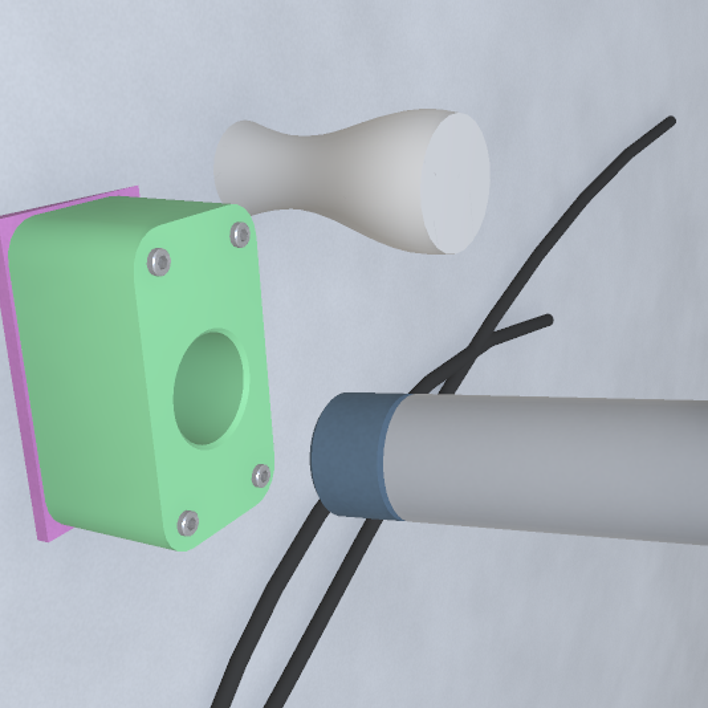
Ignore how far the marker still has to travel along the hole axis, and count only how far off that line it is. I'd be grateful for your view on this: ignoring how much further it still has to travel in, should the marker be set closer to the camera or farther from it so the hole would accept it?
farther

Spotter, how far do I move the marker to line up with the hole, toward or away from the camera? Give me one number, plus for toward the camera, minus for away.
-14.9 mm

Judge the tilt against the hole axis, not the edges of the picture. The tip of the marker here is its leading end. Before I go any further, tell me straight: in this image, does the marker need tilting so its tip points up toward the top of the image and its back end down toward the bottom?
Yes

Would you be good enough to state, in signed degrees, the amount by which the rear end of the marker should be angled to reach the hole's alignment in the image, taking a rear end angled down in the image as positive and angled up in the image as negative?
+6°

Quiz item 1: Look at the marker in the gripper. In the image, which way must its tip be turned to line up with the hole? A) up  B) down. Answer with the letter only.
A

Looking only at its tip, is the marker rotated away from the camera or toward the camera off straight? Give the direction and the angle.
Away from the camera, 2°

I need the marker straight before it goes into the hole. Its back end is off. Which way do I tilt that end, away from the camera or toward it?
Away from the camera.

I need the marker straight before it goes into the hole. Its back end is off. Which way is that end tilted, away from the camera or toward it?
Toward the camera.

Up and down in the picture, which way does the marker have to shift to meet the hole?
Up
